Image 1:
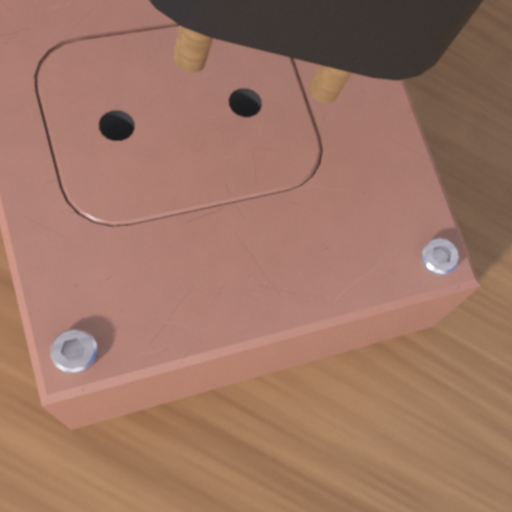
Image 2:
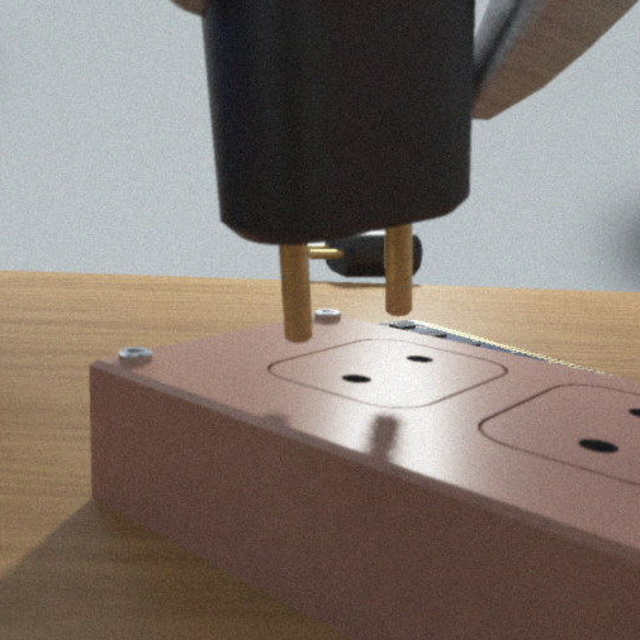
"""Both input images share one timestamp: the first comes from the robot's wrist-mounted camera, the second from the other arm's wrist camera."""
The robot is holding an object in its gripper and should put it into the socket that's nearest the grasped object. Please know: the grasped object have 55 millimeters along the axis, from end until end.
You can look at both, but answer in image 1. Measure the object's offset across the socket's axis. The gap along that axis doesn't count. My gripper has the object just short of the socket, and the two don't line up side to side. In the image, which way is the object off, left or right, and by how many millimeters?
Right, 10 mm
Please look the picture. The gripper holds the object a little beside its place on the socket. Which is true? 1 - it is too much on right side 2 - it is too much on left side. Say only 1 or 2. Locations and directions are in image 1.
1
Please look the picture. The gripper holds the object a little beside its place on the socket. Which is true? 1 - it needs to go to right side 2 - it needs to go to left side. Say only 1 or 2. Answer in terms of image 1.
2
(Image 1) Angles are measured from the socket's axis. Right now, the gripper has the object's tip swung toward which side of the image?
Left
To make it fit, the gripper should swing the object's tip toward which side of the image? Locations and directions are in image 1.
Right
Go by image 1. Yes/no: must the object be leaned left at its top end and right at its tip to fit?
yes
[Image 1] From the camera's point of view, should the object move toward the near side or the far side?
Toward the near side.
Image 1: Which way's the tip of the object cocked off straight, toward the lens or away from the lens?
Toward
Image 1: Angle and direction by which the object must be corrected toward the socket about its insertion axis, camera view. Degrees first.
19.9° counterclockwise
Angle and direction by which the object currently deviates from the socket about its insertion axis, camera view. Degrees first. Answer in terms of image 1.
19.9° clockwise
